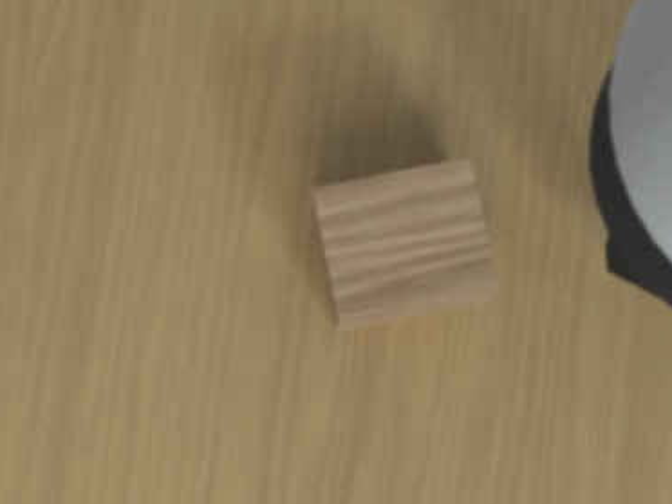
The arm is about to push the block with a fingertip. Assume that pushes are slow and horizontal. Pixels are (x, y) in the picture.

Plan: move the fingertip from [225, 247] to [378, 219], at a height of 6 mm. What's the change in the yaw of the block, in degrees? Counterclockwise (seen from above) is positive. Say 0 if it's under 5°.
-16
